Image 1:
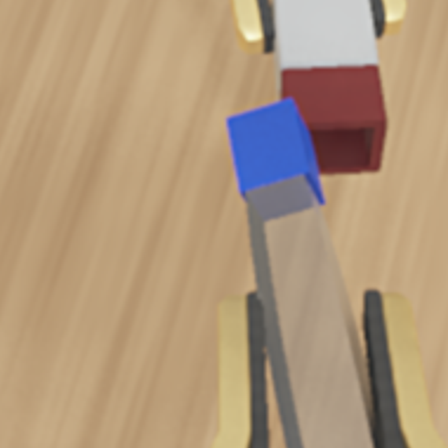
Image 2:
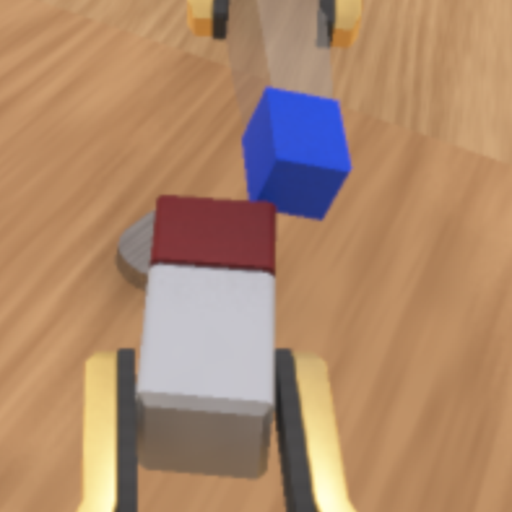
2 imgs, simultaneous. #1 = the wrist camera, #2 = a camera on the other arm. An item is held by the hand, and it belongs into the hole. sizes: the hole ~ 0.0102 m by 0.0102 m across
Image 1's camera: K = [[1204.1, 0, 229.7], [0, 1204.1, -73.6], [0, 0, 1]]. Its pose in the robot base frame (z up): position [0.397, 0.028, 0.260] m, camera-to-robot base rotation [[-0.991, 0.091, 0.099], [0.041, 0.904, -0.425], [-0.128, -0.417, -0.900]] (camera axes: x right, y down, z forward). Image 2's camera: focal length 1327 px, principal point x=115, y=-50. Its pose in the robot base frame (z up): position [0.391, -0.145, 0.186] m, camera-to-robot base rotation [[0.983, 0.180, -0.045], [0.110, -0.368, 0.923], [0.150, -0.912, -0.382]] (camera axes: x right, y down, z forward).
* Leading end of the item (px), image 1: x=267, y=123
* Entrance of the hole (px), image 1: x=334, y=149
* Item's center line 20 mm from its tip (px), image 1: x=297, y=265
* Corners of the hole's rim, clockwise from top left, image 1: x=298, y=130, x=375, y=127, x=369, y=167, x=295, y=170
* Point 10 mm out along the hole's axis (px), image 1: x=342, y=216
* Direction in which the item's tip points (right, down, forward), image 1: [-0.16, -0.73, 0.66]
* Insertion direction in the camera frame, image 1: [-0.05, -0.74, 0.67]
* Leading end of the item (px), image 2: x=300, y=190
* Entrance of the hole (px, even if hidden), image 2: x=214, y=237
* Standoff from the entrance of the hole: 1 mm
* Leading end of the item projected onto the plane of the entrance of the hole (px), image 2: x=300, y=195
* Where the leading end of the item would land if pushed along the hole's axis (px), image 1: x=267, y=119
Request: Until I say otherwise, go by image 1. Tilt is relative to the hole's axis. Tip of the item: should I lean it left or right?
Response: Right.
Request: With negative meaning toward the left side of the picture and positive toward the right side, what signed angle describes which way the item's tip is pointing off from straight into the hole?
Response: -6.6°
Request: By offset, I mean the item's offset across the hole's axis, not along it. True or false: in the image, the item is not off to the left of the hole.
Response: False
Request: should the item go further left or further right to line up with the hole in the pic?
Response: further right
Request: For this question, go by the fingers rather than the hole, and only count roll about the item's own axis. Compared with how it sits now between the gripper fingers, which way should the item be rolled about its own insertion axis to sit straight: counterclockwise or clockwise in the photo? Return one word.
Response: clockwise
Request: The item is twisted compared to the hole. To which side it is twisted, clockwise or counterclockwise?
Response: Counterclockwise
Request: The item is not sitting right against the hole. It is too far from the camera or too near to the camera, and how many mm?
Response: Too near to the camera, by 9 mm.
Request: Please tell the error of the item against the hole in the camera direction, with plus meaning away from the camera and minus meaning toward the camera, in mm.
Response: -9 mm
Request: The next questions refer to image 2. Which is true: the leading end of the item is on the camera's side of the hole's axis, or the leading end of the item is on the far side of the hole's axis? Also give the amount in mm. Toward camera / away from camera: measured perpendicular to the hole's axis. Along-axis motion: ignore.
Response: 8 mm to the camera's side
